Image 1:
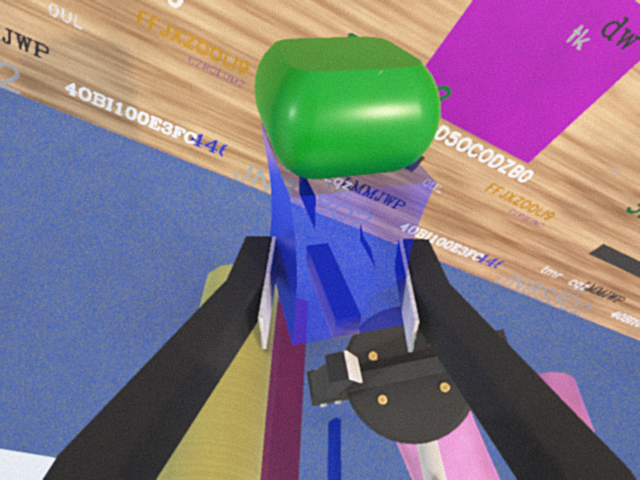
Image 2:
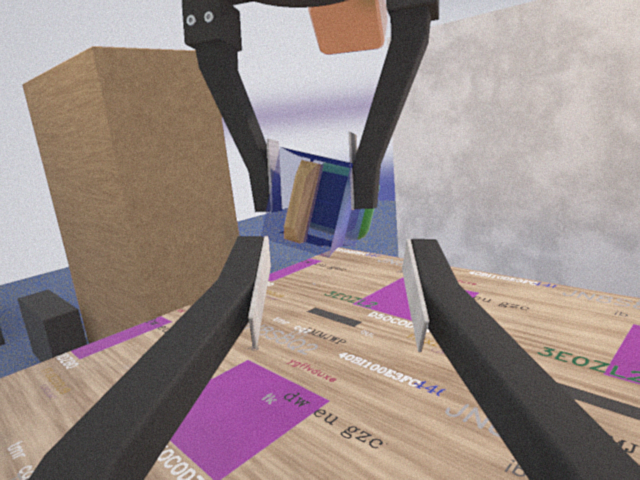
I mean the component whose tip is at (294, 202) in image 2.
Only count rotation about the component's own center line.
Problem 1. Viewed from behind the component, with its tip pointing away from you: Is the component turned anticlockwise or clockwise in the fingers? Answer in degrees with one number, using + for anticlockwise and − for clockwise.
16

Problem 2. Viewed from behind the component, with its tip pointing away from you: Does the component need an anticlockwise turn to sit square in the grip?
No

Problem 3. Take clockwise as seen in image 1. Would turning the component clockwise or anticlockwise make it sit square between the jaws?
Clockwise
